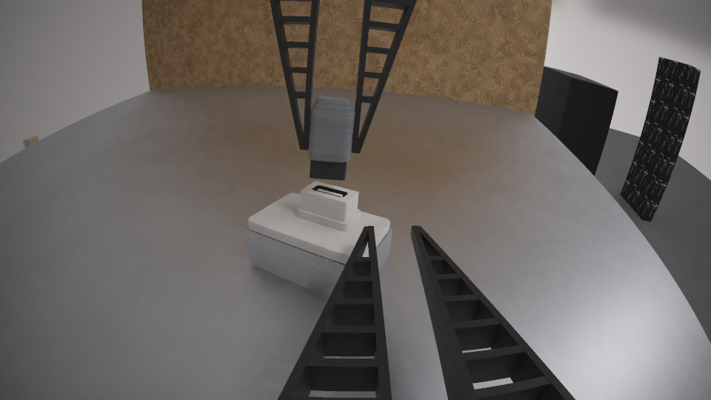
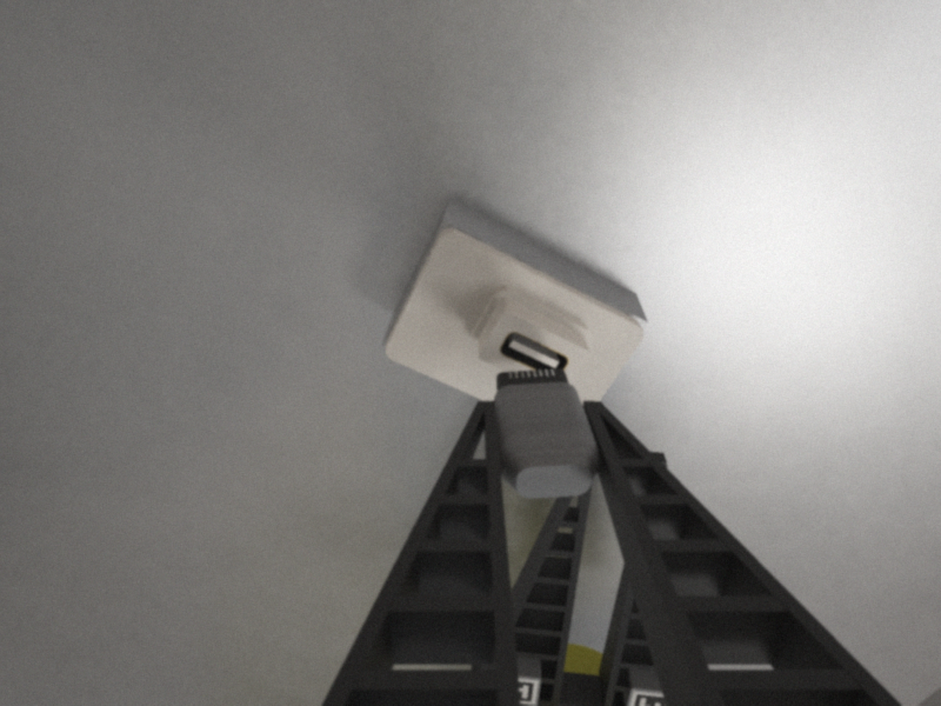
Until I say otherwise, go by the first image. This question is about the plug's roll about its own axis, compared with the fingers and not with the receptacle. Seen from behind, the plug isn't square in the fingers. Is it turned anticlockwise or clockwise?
anticlockwise
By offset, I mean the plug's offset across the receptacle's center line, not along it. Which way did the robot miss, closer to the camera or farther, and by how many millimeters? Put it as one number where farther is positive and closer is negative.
-3.2 mm
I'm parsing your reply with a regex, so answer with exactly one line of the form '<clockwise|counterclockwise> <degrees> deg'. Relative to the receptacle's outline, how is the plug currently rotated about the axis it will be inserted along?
counterclockwise 30 deg
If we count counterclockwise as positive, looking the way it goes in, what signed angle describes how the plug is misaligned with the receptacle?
30°
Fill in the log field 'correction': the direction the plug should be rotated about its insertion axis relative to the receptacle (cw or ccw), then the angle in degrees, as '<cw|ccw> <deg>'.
cw 30
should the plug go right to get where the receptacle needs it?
yes
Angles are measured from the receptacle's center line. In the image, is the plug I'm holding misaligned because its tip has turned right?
No
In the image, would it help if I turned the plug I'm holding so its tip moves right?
Yes
